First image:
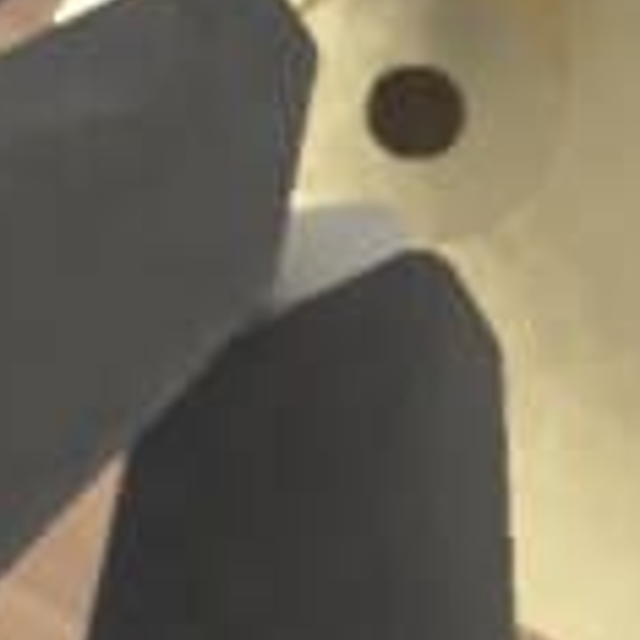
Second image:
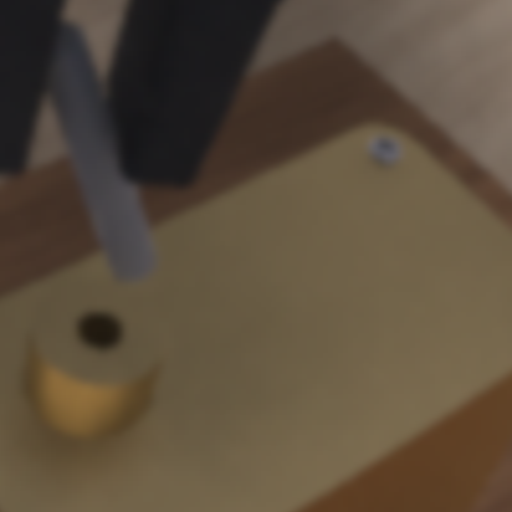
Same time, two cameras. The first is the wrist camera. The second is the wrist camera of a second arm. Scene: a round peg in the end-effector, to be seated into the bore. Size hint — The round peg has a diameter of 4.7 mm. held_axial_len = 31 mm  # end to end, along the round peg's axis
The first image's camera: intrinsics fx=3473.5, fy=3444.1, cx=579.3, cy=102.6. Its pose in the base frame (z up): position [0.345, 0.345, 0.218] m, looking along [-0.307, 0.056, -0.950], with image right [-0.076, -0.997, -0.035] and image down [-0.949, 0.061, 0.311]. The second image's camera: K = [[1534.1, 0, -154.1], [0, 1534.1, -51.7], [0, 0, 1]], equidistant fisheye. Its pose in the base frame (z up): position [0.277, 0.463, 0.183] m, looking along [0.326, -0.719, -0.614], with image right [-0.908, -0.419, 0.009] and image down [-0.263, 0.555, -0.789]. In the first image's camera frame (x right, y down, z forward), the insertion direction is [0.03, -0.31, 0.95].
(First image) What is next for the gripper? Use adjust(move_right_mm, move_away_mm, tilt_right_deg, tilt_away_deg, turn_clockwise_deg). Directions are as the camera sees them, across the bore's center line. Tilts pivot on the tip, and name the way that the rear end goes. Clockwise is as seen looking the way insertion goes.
adjust(0.6, -2.6, 13, 15, 0)
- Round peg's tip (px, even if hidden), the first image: [365, 250]
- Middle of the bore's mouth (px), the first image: [414, 112]
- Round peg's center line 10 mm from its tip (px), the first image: [305, 261]
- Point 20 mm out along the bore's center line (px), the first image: [378, 254]
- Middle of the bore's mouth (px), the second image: [99, 330]
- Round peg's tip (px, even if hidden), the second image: [134, 265]
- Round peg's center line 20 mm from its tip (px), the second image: [87, 127]
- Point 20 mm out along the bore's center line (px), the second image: [126, 200]
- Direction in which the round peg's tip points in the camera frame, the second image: [0.33, 0.75, 0.58]
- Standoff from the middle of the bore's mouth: 0.013 m
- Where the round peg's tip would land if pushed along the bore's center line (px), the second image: [116, 347]
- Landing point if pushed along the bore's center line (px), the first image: [390, 158]
